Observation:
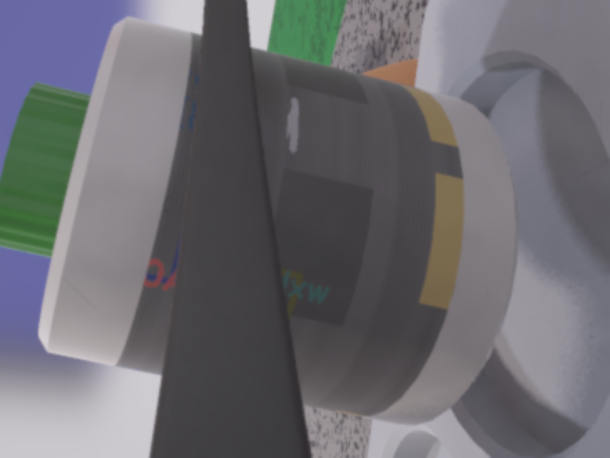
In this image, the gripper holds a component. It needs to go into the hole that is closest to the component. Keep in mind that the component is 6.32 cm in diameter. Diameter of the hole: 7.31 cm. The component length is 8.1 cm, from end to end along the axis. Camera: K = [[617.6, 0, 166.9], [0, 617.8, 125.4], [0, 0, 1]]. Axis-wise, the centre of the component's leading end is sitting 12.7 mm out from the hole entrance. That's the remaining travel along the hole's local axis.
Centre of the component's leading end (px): [418, 254]
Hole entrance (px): [486, 247]
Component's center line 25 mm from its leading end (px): [298, 226]
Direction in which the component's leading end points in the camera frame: [0.97, 0.23, 0.07]
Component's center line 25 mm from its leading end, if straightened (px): [292, 246]
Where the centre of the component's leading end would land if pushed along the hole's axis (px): [482, 258]
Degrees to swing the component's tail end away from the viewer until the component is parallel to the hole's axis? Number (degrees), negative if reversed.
7
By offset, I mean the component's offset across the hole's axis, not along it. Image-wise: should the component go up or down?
Up
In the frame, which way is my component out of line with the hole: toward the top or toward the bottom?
bottom
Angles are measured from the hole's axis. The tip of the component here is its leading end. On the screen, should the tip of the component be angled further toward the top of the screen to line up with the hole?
Yes
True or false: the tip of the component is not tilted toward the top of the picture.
True
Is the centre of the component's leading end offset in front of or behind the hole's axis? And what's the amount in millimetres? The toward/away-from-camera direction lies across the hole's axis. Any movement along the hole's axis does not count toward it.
Behind, 1.5 mm
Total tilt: 11°
